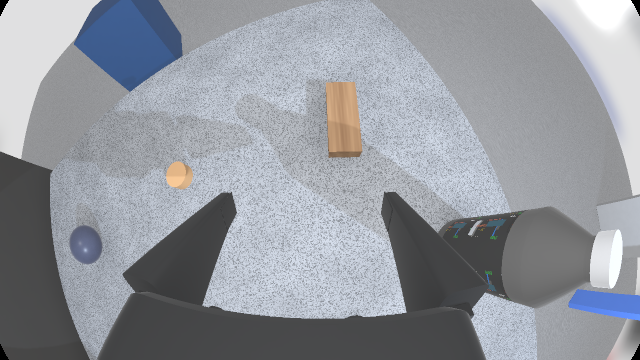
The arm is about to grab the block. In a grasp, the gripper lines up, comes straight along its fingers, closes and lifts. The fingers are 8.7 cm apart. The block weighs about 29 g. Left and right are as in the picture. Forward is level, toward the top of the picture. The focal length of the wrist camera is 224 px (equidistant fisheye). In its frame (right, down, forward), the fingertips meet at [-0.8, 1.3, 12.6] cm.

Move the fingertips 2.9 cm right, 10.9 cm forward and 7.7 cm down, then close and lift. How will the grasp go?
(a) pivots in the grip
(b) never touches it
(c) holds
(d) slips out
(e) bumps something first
c

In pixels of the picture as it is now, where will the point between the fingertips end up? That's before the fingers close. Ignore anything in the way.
[342, 105]

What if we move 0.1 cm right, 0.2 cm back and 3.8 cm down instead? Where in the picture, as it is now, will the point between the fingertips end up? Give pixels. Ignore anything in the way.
[312, 211]

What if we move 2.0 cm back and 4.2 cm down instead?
[310, 235]

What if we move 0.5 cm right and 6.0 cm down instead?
[317, 211]

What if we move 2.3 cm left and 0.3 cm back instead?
[267, 207]

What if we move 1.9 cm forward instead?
[307, 171]

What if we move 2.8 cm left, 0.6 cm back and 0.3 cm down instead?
[259, 213]
